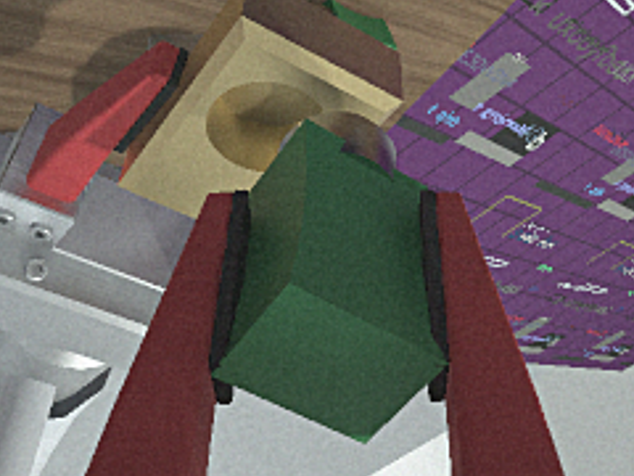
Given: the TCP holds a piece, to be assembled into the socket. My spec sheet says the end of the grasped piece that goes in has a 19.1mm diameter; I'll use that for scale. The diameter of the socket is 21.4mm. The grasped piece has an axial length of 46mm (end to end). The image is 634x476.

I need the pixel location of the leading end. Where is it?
x=338, y=146
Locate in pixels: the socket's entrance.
x=267, y=129
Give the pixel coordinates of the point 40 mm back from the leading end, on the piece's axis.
x=331, y=328
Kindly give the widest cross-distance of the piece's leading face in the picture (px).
86 px
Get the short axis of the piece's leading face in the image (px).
72 px
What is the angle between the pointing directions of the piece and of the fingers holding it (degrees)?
11°
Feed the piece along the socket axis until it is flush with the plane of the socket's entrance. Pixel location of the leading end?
x=338, y=114
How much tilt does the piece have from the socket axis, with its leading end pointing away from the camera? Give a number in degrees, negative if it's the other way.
10
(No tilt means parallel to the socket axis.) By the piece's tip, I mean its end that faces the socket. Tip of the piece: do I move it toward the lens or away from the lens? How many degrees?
Toward the lens, 10°
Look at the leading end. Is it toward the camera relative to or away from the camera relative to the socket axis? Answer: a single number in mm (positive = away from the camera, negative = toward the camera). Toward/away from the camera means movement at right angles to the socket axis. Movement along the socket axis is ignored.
-4.7
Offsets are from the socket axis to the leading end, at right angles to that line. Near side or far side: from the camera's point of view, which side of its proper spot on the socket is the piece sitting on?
Near side
